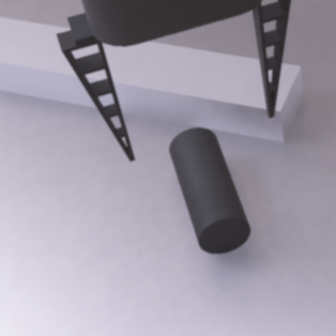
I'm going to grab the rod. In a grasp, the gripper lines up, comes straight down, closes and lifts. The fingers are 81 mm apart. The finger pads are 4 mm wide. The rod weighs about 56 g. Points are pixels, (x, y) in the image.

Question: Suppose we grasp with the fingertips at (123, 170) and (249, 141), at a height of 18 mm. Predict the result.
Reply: It's held firmly, and lifts cleanly.
